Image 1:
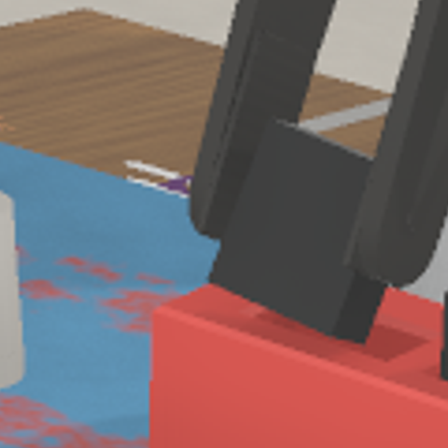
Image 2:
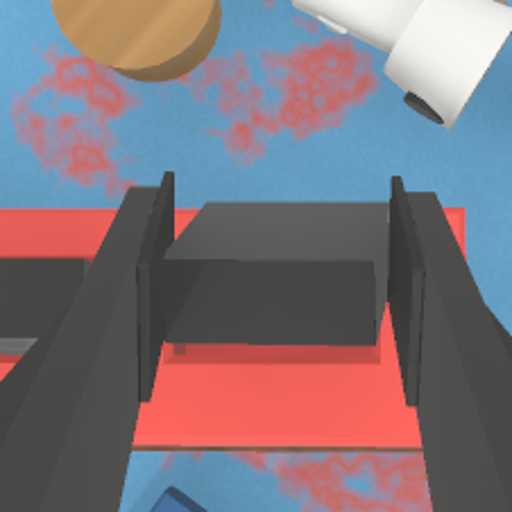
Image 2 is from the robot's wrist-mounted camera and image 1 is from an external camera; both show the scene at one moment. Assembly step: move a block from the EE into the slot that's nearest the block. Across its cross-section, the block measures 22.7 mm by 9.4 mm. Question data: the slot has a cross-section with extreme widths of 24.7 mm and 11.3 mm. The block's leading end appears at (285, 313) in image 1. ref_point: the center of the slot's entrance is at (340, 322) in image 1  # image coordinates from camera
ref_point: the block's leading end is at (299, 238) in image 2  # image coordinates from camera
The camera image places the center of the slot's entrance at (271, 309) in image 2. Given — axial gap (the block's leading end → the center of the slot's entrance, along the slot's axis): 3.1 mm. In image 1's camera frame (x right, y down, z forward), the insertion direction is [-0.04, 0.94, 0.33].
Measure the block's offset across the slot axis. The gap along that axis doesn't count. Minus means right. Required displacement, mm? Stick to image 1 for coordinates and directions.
-7.9 mm
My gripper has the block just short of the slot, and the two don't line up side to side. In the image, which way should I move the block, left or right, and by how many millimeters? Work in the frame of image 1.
Right, 7.9 mm
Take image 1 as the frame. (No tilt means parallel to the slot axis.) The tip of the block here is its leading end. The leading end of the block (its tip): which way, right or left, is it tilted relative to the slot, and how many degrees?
Left, 19°
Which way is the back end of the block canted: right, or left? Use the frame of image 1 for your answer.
It's canted right.
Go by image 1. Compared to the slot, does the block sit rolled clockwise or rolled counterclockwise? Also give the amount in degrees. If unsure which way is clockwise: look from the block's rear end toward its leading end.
0°
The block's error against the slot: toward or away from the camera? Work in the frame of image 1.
Toward
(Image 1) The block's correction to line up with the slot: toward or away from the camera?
Away
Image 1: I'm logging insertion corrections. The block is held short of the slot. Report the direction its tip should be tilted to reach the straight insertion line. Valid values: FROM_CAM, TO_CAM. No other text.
FROM_CAM
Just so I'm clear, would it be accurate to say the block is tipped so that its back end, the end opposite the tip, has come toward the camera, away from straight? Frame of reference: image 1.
No
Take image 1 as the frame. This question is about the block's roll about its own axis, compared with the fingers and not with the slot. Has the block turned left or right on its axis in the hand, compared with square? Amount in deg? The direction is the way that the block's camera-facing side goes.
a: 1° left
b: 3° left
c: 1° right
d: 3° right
d
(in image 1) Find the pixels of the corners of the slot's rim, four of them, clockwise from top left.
(248, 311), (296, 289), (433, 333), (385, 357)
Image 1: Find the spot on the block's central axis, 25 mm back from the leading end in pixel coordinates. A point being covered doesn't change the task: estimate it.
(348, 148)
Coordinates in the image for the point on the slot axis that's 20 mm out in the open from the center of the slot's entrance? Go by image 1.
(345, 192)
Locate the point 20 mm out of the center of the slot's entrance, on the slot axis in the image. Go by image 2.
(258, 289)
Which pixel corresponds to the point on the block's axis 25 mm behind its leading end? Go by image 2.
(266, 303)
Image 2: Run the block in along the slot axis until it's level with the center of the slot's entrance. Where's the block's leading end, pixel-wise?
(300, 242)
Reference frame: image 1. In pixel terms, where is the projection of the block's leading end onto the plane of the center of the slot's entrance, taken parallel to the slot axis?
(284, 333)
